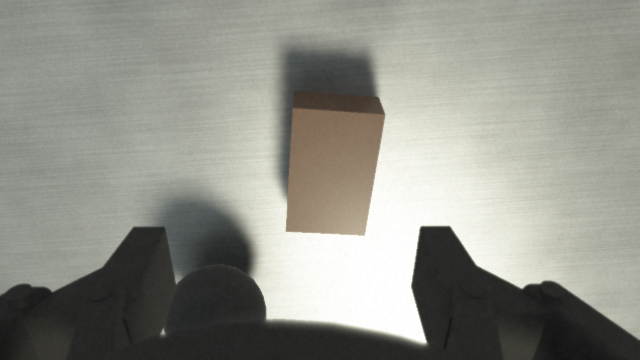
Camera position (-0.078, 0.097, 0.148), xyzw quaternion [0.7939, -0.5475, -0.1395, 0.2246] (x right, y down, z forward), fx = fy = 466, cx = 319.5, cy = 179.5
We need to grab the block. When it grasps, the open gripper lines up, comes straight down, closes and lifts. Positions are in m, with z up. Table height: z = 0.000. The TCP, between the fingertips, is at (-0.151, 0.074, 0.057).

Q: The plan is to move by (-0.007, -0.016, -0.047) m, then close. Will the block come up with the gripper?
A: Yes

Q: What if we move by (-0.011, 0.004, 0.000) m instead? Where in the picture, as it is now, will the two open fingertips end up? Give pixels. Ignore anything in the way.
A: (148, 286) and (383, 285)

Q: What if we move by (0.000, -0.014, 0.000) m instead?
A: (226, 273) and (463, 272)

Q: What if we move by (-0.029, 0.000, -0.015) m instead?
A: (163, 297) and (362, 296)

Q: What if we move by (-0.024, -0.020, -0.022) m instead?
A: (232, 286) and (420, 285)

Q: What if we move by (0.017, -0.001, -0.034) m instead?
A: (217, 141) and (423, 142)

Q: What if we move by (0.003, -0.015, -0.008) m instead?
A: (236, 247) and (461, 246)
